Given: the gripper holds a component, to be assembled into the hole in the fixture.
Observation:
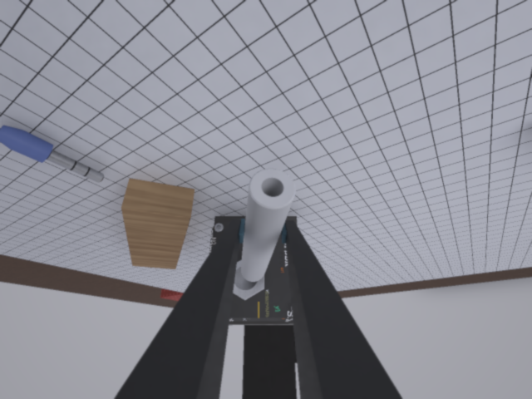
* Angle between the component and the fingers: 52.1°

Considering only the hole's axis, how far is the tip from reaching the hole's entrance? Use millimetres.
Can't tell exactly from nearly end-on: roughly 6 to 26 mm. A side view would settle it.
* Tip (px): (253, 269)
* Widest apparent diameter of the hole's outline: 25 px
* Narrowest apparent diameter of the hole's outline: 24 px

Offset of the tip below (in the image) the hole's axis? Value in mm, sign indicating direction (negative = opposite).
-3.3
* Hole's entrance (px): (245, 277)
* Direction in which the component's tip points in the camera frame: [-0.10, 0.48, 0.87]

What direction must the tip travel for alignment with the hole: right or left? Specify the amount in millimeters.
Left, 5.2 mm

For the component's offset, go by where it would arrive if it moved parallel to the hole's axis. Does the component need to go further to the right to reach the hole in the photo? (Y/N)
N
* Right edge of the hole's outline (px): (257, 277)

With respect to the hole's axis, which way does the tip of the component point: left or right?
Left

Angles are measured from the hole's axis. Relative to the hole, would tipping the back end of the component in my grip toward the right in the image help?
No
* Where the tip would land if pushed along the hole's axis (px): (253, 272)
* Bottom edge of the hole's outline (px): (245, 290)
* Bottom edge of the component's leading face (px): (252, 281)
